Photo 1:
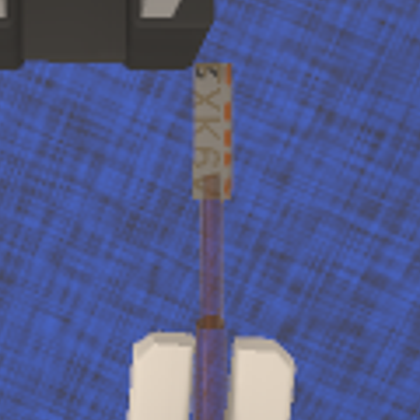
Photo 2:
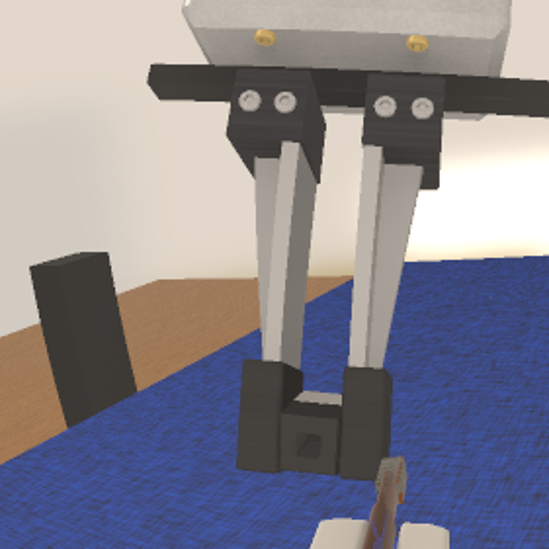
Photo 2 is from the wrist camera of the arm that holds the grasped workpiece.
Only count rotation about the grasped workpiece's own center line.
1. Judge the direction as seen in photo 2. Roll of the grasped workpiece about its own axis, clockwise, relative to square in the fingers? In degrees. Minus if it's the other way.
-10
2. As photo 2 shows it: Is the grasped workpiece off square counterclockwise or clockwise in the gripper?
counterclockwise
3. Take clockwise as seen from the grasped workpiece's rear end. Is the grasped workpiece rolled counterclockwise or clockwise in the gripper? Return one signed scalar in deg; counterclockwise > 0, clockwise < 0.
10
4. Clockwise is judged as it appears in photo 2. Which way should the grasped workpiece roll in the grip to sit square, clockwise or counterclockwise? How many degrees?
10 deg clockwise
